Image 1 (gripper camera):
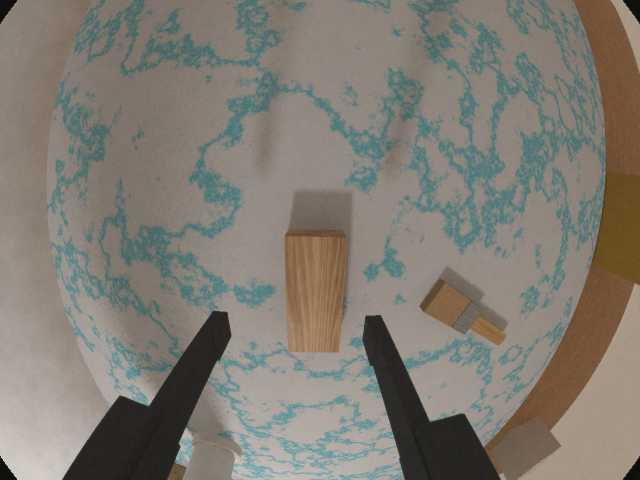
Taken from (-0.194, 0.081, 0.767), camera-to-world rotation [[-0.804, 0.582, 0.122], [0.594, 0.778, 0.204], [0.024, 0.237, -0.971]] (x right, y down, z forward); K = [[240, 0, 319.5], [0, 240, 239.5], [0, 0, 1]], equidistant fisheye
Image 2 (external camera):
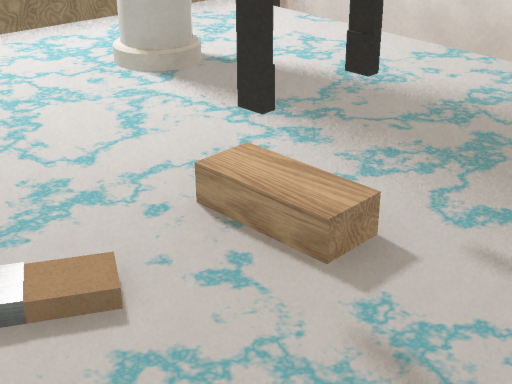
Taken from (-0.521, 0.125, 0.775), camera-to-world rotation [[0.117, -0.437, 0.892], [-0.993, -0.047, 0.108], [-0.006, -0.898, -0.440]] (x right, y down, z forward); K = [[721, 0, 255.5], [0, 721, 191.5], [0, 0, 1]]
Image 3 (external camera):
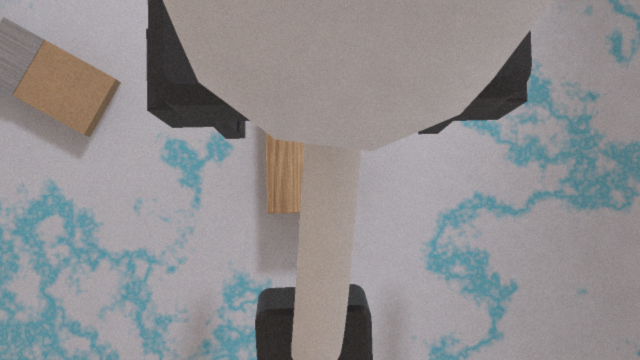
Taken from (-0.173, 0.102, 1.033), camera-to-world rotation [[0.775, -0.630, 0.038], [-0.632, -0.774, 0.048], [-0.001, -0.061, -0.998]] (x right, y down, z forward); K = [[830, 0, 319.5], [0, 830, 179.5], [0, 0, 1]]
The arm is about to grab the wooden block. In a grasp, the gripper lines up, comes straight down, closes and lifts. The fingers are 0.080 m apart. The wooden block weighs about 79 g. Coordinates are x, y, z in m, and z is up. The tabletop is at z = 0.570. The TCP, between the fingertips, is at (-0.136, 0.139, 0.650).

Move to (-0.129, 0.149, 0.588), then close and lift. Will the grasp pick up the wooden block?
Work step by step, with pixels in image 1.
Open fingertips: (253, 295) and (348, 297)
Their height above the table: 0.018 m
Way in: clear.
The fingers overlap it by 0.010 m from their tips.
Width at the pads: 0.045 m
Once gripped, the pads press on it head-on.
Weight: about 79 g
Center of mass: (314, 294), 0.001 m horizontally from the middle of where it's gripped
The pads can hold that.
Answer: Yes.

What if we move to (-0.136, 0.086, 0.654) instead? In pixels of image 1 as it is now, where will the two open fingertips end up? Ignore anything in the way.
(167, 257) and (307, 261)

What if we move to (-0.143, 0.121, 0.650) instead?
(216, 295) and (357, 300)

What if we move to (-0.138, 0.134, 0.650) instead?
(225, 316) and (361, 320)

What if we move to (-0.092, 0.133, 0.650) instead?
(184, 344) and (299, 356)

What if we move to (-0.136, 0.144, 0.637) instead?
(240, 318) and (363, 320)

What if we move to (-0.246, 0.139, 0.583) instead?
(361, 202) and (449, 207)

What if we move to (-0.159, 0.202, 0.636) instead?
(321, 357) and (425, 350)

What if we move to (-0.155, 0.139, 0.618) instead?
(262, 286) and (377, 287)
